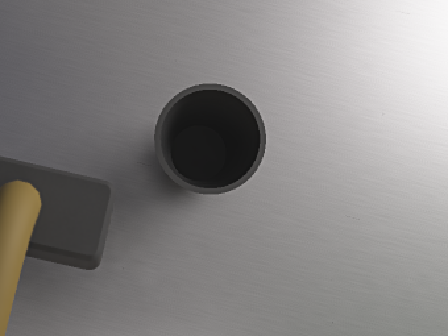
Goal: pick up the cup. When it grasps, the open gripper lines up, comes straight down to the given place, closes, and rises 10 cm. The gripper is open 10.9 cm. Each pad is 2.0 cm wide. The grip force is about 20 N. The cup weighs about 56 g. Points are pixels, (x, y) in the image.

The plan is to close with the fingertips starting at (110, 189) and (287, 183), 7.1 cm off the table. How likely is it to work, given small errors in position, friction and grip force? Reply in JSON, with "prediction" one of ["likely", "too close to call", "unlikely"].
{"prediction": "too close to call"}
